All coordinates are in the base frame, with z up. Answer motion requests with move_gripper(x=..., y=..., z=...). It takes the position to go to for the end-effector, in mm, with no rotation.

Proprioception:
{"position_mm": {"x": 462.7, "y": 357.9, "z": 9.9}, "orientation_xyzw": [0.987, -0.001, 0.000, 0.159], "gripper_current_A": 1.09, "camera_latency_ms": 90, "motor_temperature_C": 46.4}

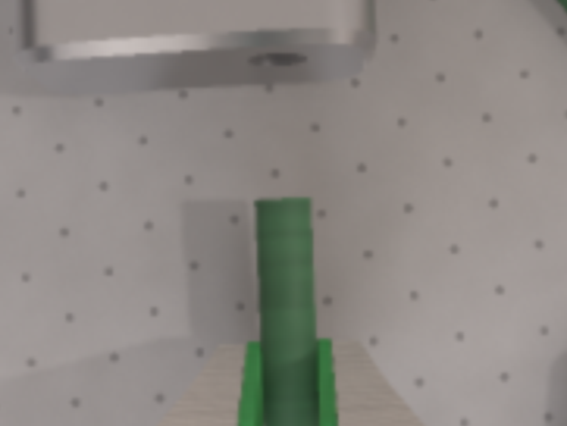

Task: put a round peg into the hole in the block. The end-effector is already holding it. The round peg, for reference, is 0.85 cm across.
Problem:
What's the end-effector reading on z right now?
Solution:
9.9 mm
